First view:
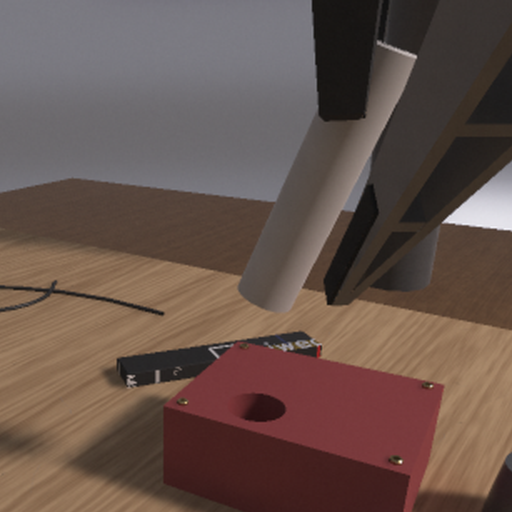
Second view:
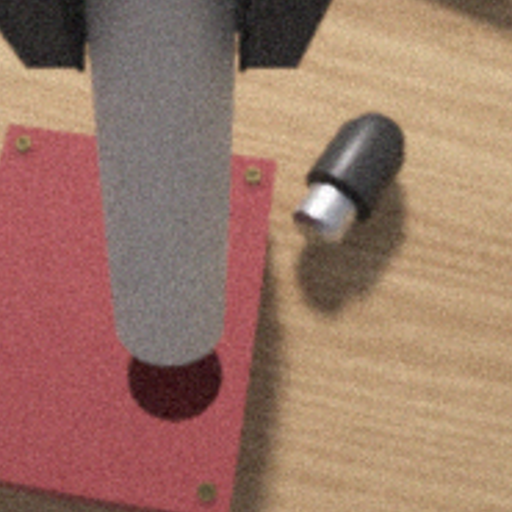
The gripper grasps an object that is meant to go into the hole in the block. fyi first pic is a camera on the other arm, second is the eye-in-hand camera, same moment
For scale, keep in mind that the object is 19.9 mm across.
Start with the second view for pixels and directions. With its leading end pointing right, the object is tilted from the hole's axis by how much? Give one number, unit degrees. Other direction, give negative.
-1

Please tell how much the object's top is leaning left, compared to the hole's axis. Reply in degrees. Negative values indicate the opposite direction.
-1

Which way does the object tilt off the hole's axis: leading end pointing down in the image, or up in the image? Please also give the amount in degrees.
21 deg down

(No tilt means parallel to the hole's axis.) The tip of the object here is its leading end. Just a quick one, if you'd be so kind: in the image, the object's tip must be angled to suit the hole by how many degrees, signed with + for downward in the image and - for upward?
-21°
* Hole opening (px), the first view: [256, 406]
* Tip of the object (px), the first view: [264, 296]
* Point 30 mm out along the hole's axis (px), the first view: [261, 333]
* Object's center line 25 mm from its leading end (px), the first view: [295, 232]
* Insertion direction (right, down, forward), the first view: [0.02, 0.91, 0.42]
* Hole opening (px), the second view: [174, 375]
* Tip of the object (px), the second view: [169, 320]
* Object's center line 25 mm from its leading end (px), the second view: [166, 227]
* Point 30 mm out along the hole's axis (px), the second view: [169, 341]
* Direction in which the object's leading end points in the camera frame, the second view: [-0.01, 0.77, 0.64]
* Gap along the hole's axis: 44.1 mm
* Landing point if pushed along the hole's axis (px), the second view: [177, 373]
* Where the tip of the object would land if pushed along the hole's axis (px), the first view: [256, 407]
